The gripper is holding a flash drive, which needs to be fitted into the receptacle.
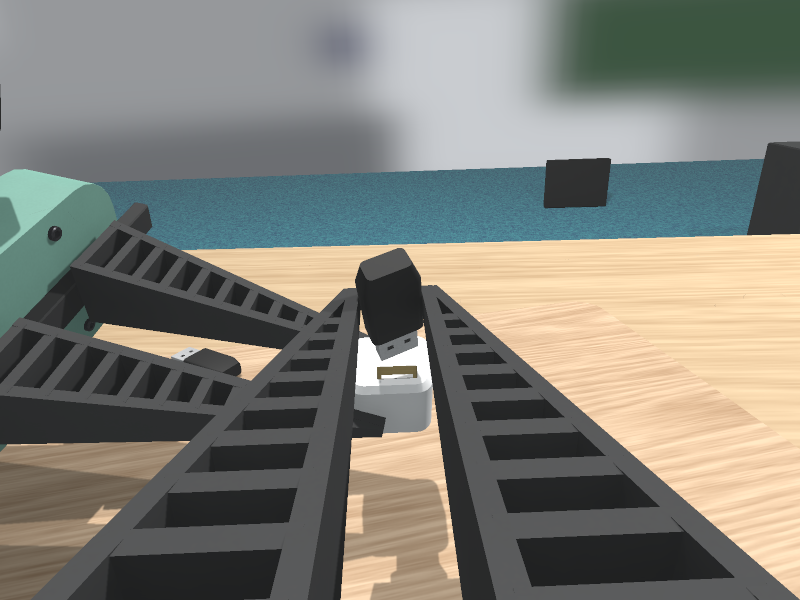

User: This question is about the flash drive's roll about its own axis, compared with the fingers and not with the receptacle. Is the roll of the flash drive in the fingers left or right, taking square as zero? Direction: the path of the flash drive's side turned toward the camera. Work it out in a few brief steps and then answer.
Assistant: Across its tip, its midline runs from (378,355) to (415,340)
Square in the fingers, that would run from (377,349) to (417,346)
So it's rolled about 22° right
=> Right
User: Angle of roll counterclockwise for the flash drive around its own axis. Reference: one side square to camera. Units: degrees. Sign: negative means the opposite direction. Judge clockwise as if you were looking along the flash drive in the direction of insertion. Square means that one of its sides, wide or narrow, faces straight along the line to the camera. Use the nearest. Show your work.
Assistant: Across its tip, its midline runs from (378,355) to (415,340)
Square to the camera, that would run from (377,350) to (417,345)
So it's rolled about 17° counterclockwise
=> 17
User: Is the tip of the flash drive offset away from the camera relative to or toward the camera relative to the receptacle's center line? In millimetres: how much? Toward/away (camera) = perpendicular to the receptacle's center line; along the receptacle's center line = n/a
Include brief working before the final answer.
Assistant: Tip at (397,348), receptacle at (397,372)
Gap along the axis ≈ 7.5 mm
Pushed straight in, it lands at (397,363)
Its miss has a component of 8.4 px away from the camera
Scale that way ≈ 2.59 px/mm
Offset = 8.4 / 2.59 = 3.2 mm
=> Away, 3.2 mm
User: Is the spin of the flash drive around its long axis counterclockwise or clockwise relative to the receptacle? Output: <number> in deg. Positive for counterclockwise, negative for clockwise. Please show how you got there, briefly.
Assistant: Across its tip, its midline runs from (378,355) to (415,340)
Matched to the receptacle, that would run from (377,349) to (417,346)
So it's rolled about 21° counterclockwise
=> 21
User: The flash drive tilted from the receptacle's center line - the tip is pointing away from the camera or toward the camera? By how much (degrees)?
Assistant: Away, 10°
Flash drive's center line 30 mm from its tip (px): (388,287)
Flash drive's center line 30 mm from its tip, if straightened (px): (395,272)
